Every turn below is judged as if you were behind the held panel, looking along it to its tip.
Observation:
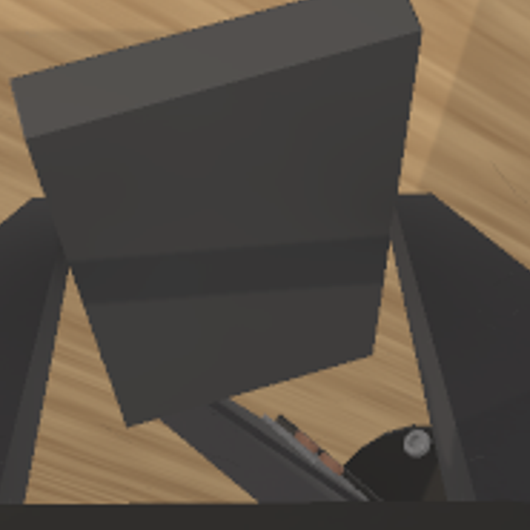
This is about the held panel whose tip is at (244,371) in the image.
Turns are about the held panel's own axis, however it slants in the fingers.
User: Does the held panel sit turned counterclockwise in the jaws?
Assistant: Yes
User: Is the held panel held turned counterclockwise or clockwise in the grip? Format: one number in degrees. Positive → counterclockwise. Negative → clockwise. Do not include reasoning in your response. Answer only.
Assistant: 16
